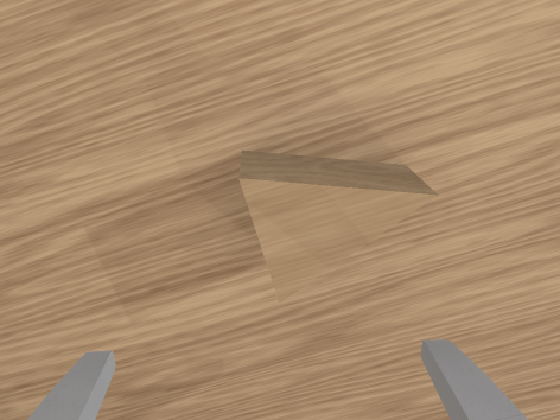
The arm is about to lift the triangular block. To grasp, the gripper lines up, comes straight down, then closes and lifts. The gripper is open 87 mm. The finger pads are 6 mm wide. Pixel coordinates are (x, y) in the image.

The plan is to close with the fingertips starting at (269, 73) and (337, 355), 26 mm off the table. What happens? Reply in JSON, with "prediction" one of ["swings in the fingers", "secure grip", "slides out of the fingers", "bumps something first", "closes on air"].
{"prediction": "secure grip"}
